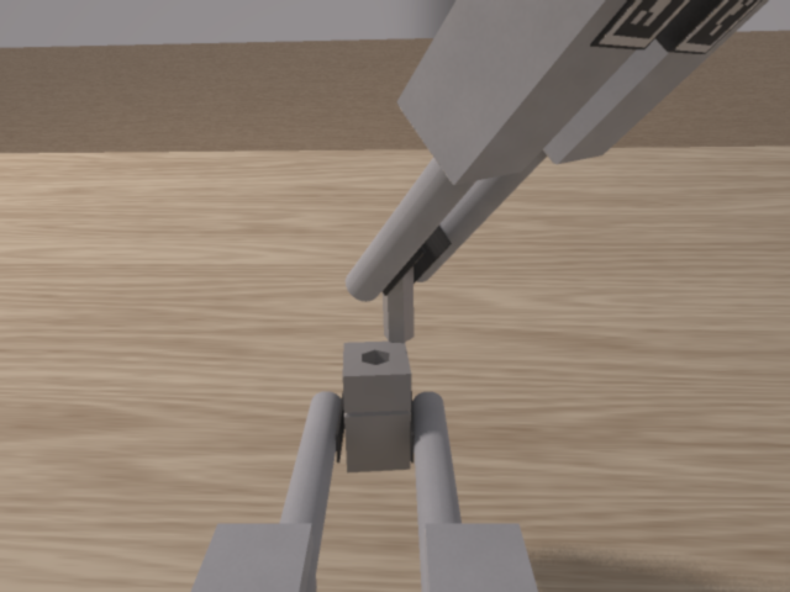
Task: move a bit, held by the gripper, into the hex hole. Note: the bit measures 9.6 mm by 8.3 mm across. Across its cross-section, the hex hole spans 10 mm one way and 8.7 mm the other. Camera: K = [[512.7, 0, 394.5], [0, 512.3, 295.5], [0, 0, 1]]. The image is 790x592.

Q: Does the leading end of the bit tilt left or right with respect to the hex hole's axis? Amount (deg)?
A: Right, 1°
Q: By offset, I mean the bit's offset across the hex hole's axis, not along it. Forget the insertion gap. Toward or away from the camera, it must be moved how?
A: Toward the camera
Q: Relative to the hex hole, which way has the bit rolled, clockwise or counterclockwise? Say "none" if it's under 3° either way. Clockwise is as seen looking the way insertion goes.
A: Counterclockwise
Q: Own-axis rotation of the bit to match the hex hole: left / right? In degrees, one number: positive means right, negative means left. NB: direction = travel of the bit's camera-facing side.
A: -15
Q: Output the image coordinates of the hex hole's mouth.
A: [375, 357]
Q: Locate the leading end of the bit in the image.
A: [399, 337]
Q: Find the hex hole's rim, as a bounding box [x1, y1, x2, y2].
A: [361, 350, 390, 364]
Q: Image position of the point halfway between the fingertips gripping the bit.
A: [389, 277]
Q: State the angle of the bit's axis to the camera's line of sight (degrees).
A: 62°
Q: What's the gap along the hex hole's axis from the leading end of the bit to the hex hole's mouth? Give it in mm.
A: 4.6 mm
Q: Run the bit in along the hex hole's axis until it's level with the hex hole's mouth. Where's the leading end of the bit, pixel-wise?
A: [399, 350]
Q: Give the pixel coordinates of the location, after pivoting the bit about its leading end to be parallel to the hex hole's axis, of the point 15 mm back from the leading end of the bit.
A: [399, 292]
